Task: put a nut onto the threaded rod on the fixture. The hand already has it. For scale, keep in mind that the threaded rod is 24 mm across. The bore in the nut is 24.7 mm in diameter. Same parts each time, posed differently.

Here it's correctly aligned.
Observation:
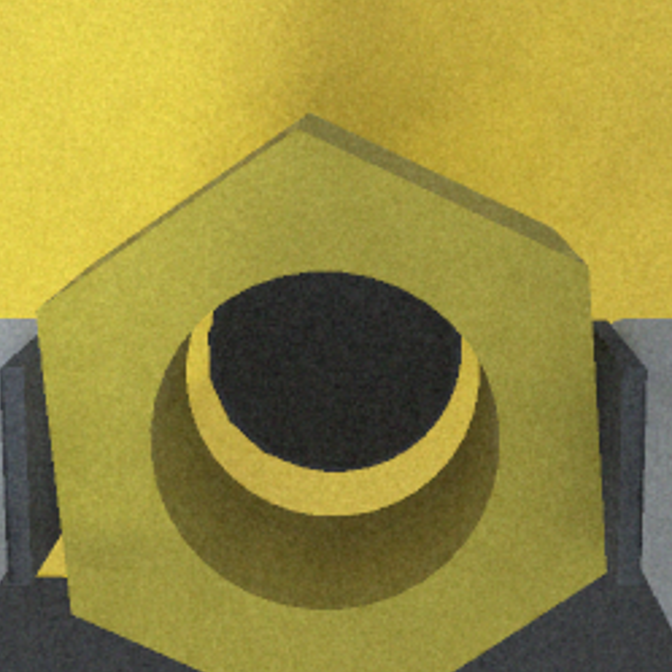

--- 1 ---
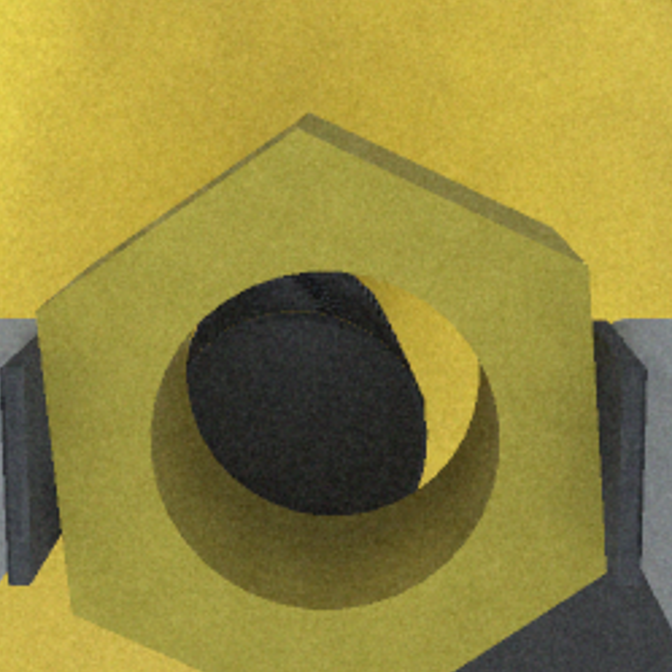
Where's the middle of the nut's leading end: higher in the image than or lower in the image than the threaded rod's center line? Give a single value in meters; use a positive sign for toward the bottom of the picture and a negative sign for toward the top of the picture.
-0.006
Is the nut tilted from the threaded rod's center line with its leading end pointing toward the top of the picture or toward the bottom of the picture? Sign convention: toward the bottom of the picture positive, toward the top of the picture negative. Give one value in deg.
-3
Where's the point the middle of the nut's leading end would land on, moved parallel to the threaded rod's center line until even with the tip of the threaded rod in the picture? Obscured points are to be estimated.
[331, 370]
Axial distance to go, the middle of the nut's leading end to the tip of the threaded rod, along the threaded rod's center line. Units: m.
Hard to tell from nearly end-on: probably 0.000 to 0.005 m. A side view would help.

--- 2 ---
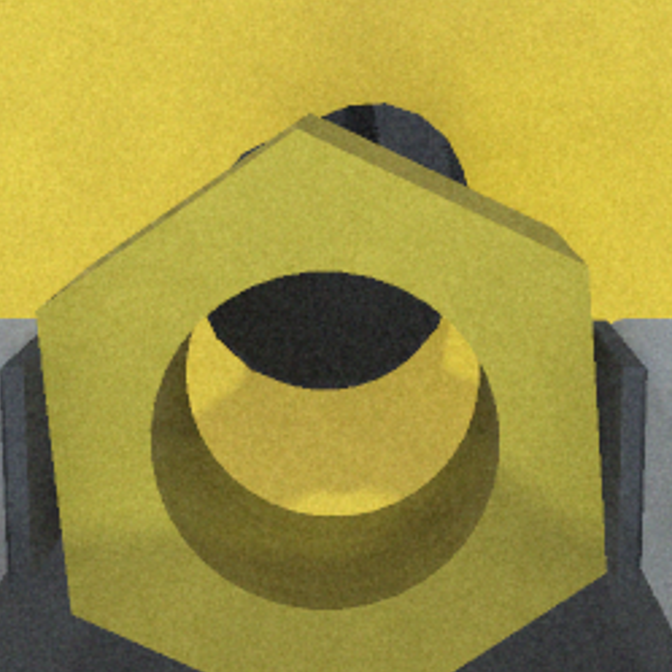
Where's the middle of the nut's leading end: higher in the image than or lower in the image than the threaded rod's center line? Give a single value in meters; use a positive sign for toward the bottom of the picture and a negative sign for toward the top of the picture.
+0.008
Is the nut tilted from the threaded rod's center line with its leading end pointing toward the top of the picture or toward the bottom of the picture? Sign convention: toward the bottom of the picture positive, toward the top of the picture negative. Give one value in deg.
0
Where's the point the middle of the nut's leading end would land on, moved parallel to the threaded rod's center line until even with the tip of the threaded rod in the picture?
[341, 357]
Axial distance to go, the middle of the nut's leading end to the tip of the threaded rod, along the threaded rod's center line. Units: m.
Hard to tell from nearly end-on: probably 0.000 to 0.009 m. A side view would help.

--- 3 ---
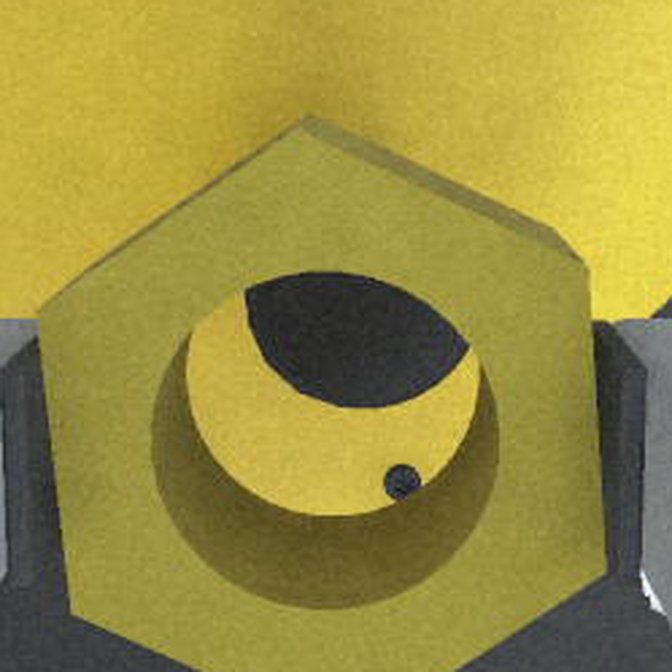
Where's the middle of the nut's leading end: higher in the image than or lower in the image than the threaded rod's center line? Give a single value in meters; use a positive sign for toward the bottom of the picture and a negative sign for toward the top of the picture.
+0.003
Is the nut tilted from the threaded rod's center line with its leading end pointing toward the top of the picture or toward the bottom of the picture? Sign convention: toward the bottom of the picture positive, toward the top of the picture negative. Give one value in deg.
+1
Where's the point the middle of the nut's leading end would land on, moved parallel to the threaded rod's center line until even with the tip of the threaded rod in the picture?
[314, 331]
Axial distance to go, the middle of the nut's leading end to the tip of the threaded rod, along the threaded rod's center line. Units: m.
Hard to tell from nearly end-on: probably 0.005 to 0.020 m. A side view would help.

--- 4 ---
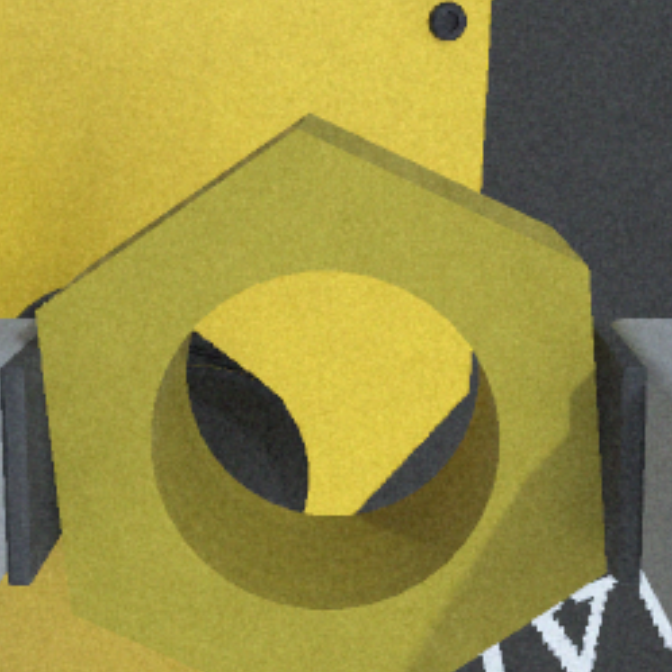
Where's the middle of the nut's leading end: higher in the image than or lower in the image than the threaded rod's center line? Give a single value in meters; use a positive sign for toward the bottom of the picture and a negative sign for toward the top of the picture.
-0.013
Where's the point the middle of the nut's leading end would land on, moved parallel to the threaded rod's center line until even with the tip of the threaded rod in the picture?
[286, 346]
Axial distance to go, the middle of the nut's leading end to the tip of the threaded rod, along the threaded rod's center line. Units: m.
0.012 m
